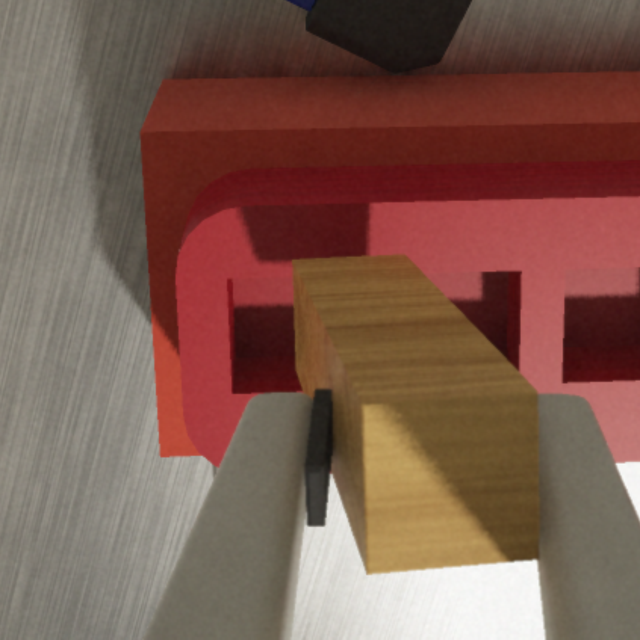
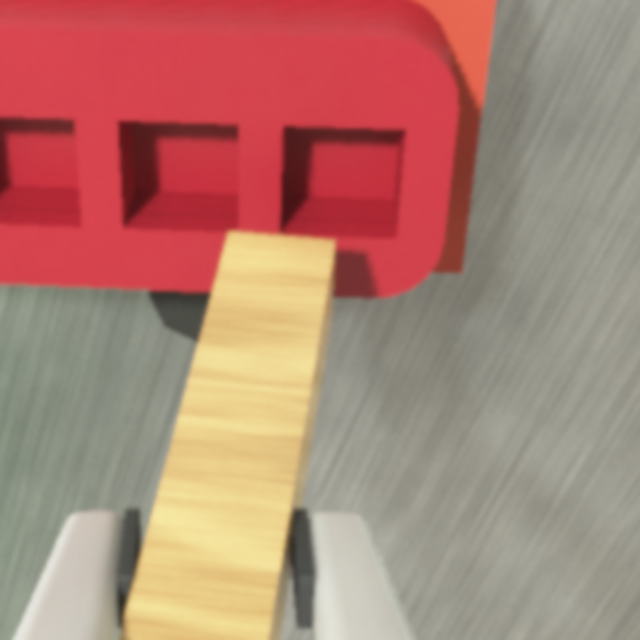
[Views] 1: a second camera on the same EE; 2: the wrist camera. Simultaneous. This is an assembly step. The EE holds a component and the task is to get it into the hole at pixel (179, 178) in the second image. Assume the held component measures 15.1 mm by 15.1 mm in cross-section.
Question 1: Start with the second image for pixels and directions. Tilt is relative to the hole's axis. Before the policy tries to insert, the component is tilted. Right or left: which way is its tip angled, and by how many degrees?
Right, 4 degrees
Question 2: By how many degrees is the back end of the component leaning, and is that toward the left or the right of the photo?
4°, toward the left.
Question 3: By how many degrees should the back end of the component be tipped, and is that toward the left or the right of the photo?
4°, toward the right.
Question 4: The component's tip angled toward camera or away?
toward
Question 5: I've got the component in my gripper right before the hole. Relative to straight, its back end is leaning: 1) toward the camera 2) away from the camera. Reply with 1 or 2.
2
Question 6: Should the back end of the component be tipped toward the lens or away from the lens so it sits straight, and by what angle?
Toward the lens, 10°
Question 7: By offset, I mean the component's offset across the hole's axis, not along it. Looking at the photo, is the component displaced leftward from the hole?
No
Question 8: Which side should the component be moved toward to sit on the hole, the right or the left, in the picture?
left
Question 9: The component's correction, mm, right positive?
-17.1 mm
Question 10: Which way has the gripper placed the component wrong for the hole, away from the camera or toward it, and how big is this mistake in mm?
Away from the camera, 6.3 mm.
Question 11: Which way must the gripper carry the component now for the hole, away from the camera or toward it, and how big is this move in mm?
Toward the camera, 6.3 mm.
